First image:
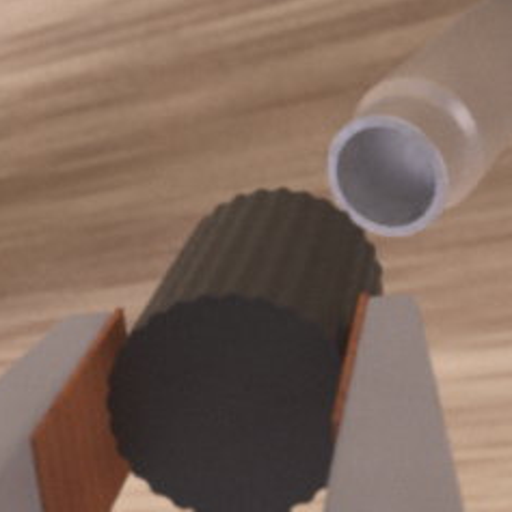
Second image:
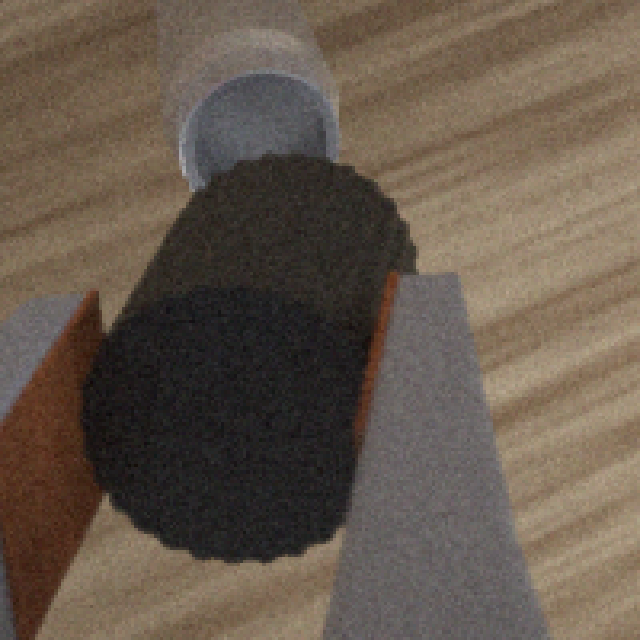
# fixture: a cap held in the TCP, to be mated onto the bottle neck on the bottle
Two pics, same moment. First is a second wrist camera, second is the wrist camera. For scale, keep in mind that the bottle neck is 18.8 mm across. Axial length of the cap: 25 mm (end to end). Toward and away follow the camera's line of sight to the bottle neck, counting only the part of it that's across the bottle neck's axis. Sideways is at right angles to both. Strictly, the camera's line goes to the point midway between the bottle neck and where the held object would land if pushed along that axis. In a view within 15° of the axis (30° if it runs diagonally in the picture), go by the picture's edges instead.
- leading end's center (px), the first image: (281, 283)
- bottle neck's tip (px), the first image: (385, 177)
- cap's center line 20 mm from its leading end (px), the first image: (243, 382)
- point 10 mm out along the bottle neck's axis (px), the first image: (357, 206)
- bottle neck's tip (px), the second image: (261, 147)
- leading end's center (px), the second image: (293, 269)
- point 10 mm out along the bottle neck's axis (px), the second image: (270, 178)
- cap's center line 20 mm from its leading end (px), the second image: (247, 392)
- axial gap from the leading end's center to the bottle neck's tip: 32.1 mm
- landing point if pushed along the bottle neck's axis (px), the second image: (262, 150)
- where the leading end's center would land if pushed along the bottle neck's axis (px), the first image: (385, 175)
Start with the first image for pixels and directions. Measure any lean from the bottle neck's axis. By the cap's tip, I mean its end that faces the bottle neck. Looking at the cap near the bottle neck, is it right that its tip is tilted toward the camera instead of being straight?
No
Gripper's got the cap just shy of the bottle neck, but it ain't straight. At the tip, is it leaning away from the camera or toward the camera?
Away
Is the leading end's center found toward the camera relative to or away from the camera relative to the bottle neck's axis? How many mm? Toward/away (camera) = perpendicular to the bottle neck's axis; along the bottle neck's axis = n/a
toward, 0.2 mm
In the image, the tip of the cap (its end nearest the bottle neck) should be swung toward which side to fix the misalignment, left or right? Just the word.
right
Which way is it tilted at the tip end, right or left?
left
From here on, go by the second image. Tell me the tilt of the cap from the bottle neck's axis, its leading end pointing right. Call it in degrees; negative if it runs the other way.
17
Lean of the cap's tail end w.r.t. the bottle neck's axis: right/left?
left
